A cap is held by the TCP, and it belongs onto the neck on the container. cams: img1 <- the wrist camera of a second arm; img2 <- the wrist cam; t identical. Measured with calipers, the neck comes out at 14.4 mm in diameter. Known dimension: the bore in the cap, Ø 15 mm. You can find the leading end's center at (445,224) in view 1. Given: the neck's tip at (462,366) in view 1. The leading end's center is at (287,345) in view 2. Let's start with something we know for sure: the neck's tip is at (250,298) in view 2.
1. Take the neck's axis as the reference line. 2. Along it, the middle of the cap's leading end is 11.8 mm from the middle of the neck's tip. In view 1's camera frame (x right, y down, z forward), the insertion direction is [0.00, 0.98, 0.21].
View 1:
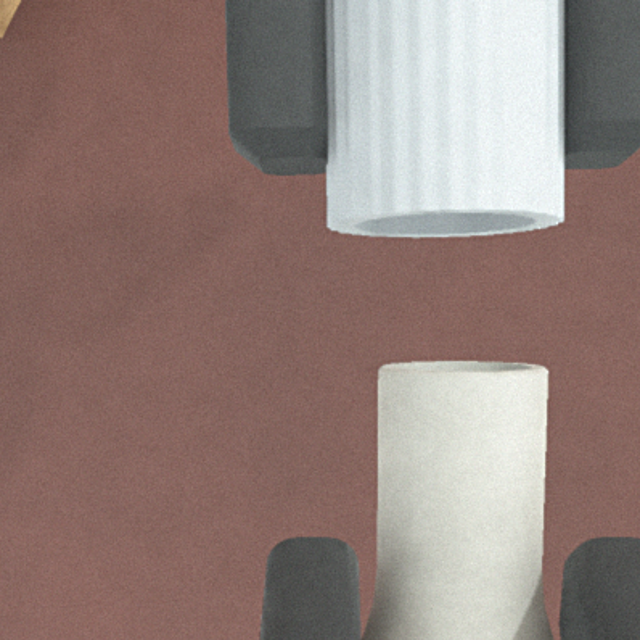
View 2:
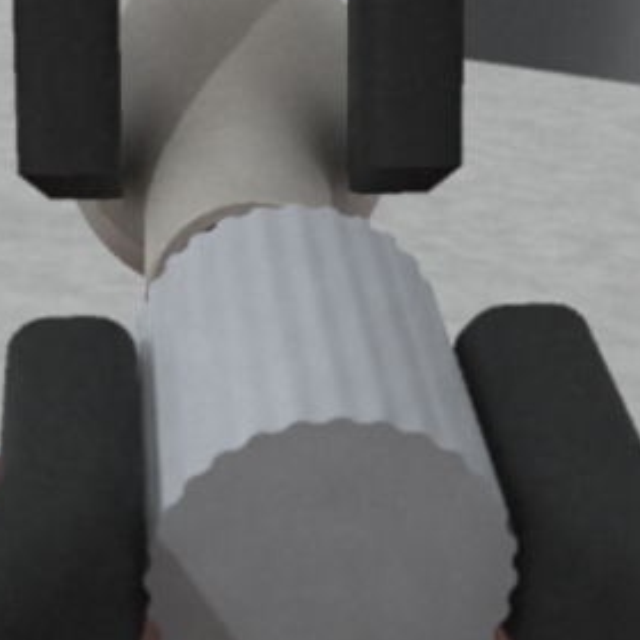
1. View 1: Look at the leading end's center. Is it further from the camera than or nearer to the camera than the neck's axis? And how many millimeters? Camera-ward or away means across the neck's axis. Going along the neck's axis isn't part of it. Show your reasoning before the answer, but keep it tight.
View 1: leading end at (445,224), neck at (462,366)
View 2: leading end at (287,345), neck at (250,298)
Let g be the gap along the axis, d the offset away from view 1's camera, and s the offset to the right in view 1
s ≈ -1.7 mm
In view 1 it looks 11.6 mm out along the axis: 1.0 g + 0.07 d = 11.6
In view 2 it looks 3.3 mm out along the axis: 0.36 g + 0.91 d - 0.2 s = 3.3
Solving: g = 11.7 mm, d = -1.4 mm
=> 1.4 mm nearer
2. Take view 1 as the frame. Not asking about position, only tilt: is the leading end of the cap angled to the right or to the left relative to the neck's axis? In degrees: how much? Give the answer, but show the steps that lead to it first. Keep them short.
Leading end at (445,224)
10 mm back along its center line: (443,99)
If it were straight, that would be at (447,97)
The difference has a component of 3.3 px to the left
At about 12.26 px/mm, that's 3.3 / 12.26 = 0.3 mm
Its tail end leans asin(0.3 / 10) = 2° that way, so its leading end points to the right
=> 2 deg right
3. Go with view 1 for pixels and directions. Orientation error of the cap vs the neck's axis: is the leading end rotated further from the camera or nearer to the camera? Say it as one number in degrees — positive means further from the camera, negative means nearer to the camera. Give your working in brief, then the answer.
If it were straight, the cap would be seen about 91° from end-on
It's seen about 97° from end-on
Its tail end leans 97 - 91 = 6° further from the camera, so its leading end points nearer to the camera
=> -6
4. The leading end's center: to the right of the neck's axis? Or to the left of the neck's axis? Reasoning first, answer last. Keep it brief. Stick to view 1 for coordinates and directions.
Leading end at (445,224), neck at (462,366)
Gap along the axis ≈ 11.8 mm
Pushed straight on, it lands at (442,367)
Its miss has a component of 20.0 px to the left
Scale that way ≈ 11.79 px/mm
Offset = 20.0 / 11.79 = 1.7 mm
=> left
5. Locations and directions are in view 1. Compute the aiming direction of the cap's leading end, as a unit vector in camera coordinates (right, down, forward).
[0.02, 0.99, 0.12]
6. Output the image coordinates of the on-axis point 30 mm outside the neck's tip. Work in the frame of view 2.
(276,488)
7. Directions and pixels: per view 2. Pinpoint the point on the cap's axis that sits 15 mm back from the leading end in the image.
(309,465)
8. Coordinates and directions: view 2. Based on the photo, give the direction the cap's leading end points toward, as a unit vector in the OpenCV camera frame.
[-0.01, -0.50, 0.86]
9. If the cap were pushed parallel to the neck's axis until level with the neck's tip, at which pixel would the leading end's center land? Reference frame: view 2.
(276,281)
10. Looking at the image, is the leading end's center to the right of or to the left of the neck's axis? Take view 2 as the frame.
right
